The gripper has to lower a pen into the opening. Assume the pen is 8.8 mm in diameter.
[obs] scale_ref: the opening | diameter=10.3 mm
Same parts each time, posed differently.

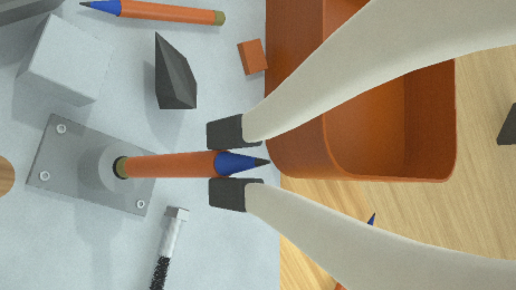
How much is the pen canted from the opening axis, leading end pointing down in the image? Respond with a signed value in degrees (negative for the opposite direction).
0.0
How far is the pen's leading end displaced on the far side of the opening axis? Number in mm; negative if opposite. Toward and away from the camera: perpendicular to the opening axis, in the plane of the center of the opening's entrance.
0
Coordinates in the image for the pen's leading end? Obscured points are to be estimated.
[124, 167]
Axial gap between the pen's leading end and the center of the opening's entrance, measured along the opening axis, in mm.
1 mm

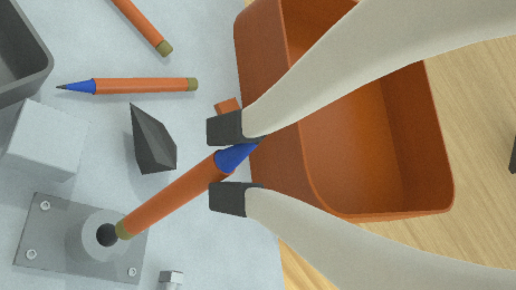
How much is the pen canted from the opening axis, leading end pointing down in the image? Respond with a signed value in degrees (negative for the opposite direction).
9.9
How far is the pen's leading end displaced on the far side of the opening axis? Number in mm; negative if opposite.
1
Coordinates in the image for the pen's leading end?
[123, 230]
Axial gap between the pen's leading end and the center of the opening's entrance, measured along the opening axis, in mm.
14 mm

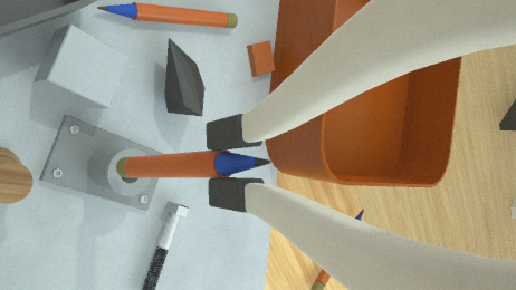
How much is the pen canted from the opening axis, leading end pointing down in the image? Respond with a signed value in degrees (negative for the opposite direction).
7.5
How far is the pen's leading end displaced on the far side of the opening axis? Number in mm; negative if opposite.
-10
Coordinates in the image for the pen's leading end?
[124, 167]
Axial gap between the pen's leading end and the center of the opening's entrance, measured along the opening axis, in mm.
12 mm
